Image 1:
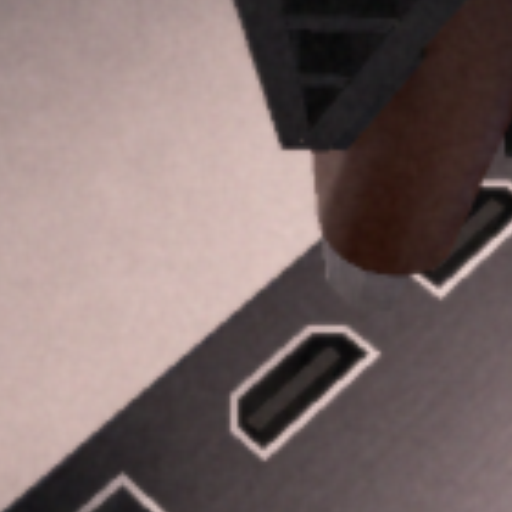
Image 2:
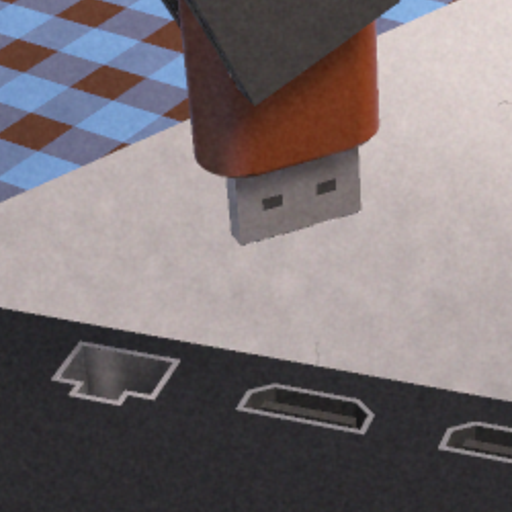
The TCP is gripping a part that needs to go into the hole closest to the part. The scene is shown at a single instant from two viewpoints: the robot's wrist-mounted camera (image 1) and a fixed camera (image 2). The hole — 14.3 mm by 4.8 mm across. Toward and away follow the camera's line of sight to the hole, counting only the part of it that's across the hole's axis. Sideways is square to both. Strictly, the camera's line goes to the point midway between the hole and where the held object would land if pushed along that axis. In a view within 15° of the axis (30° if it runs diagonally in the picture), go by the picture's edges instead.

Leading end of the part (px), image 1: (351, 230)
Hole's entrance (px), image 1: (296, 383)
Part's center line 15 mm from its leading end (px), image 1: (395, 108)
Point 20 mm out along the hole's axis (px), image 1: (347, 255)
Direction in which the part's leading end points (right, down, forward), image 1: [0.02, 0.58, 0.81]
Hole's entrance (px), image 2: (308, 406)
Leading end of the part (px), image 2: (293, 220)
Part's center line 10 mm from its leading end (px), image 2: (287, 136)
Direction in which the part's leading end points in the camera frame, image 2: [0.08, 0.75, 0.65]
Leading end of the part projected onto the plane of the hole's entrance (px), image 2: (299, 404)
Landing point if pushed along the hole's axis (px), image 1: (287, 390)
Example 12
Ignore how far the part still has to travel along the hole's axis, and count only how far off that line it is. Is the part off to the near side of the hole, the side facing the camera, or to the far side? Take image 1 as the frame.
near
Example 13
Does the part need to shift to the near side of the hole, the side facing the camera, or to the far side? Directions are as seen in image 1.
far
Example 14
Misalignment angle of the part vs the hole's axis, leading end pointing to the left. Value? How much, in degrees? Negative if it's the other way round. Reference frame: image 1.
-1
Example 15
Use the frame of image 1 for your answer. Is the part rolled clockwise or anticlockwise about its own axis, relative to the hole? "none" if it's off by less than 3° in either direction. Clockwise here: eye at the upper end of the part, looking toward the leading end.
Anticlockwise
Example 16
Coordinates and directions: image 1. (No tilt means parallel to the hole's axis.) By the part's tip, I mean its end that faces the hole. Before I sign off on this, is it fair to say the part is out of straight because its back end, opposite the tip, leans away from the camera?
No
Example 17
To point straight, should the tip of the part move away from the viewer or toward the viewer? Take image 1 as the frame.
toward
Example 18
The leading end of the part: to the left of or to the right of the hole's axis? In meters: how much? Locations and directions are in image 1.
Left, 0.0004 m
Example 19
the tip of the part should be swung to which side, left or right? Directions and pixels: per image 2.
left
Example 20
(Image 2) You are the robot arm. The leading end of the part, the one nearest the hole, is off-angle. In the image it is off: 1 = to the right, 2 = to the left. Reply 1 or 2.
1
